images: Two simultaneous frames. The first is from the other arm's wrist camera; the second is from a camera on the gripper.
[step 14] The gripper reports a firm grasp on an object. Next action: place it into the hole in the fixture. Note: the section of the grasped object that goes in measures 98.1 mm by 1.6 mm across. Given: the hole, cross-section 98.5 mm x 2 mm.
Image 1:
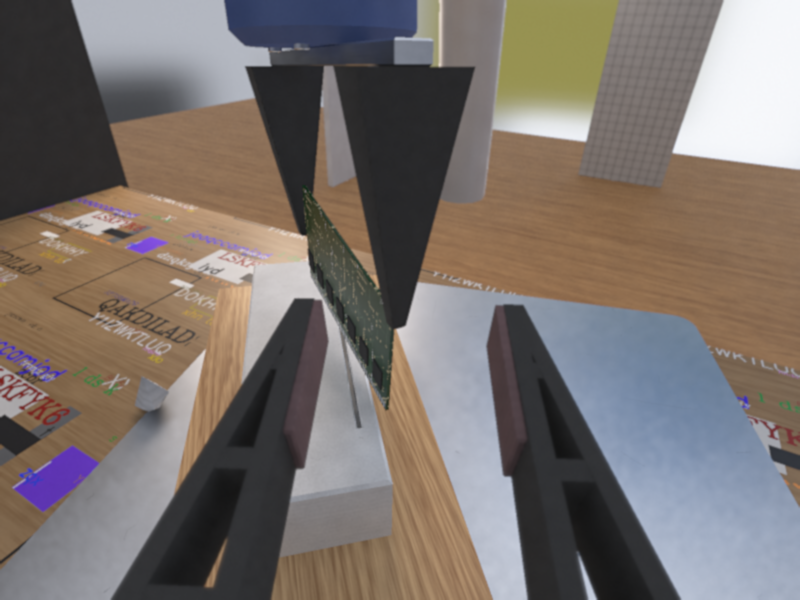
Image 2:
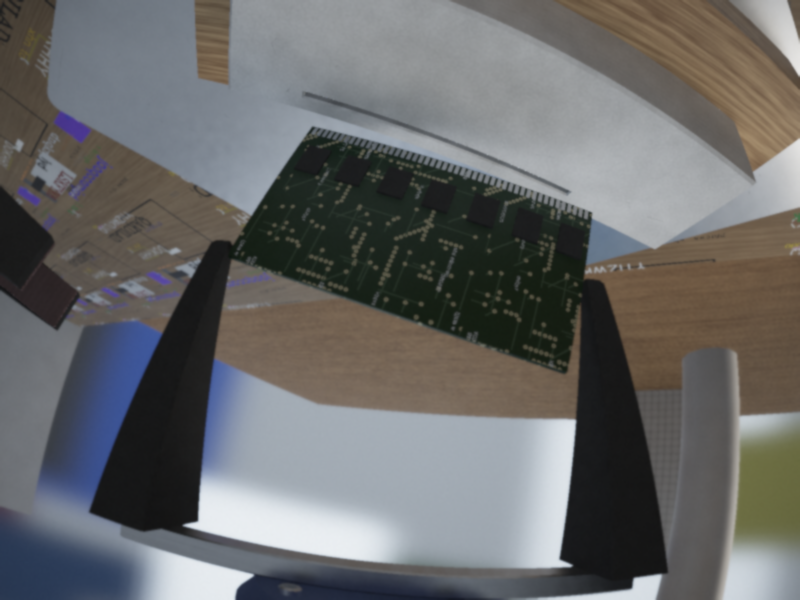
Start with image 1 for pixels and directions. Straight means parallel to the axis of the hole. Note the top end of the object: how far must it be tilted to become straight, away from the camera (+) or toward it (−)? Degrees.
9°
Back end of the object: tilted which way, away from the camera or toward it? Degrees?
Toward the camera, 9°
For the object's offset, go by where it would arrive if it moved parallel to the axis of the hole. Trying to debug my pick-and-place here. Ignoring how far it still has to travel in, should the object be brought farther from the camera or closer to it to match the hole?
Closer
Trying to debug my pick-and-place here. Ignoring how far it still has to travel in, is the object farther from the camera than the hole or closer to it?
Farther
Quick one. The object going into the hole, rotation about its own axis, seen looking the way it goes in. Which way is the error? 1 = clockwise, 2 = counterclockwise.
2
